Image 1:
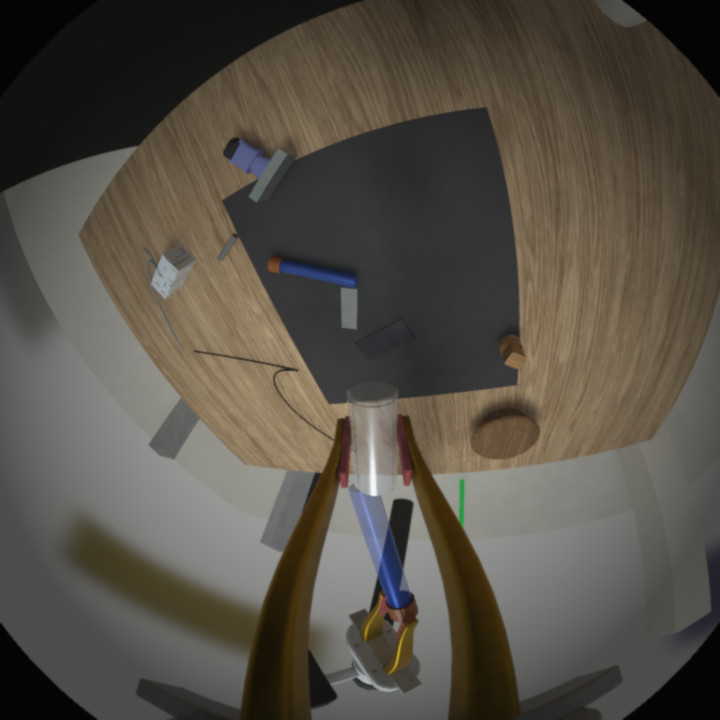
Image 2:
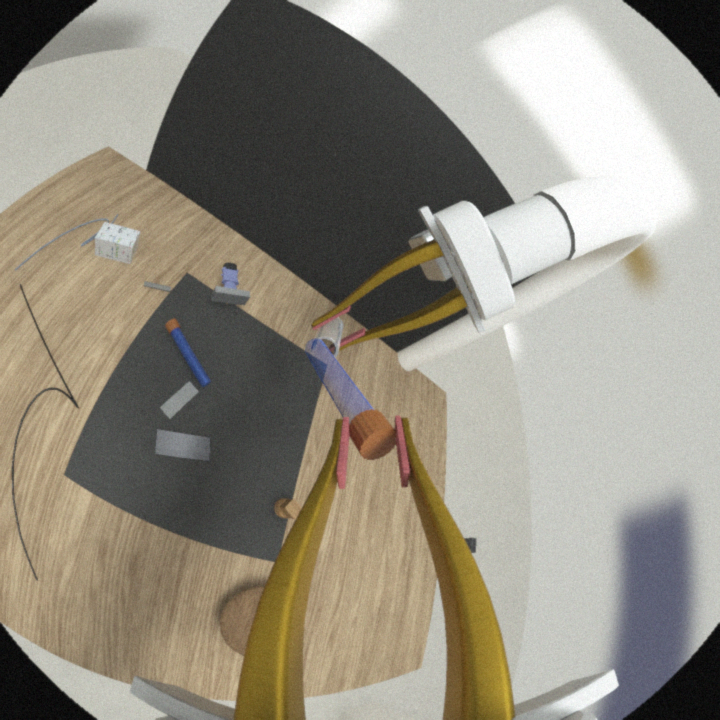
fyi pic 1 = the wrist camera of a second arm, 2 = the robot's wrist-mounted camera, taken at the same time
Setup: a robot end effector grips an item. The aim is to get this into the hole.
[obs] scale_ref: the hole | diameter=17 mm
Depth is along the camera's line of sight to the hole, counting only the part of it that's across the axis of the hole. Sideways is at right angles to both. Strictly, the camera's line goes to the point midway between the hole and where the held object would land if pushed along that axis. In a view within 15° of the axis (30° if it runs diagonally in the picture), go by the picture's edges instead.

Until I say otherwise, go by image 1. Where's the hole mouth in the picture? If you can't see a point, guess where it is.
[375, 481]
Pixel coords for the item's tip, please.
[362, 484]
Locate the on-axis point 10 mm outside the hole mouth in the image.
[375, 495]
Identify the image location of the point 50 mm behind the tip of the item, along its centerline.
[385, 558]
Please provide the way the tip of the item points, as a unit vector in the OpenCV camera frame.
[-0.27, -0.96, 0.07]
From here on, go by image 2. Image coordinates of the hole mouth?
[324, 349]
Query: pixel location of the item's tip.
[314, 347]
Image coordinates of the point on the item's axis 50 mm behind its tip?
[337, 383]
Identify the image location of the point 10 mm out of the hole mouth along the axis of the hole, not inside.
[322, 355]
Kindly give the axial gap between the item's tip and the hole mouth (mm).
5.1 mm
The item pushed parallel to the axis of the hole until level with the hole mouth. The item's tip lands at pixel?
[315, 344]
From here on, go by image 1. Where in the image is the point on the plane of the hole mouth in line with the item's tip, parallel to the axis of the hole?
[361, 477]
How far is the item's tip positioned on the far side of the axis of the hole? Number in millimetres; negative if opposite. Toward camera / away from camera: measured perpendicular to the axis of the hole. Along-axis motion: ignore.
3.8
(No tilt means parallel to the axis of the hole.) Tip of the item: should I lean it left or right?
Right.
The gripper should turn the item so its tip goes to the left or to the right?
So the tip goes to the right.
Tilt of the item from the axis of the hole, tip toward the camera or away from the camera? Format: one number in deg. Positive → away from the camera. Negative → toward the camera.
21.6
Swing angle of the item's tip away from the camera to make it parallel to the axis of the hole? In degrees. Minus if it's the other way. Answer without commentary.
-21.6
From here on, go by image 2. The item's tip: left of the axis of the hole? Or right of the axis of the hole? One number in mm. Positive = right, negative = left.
-7.6
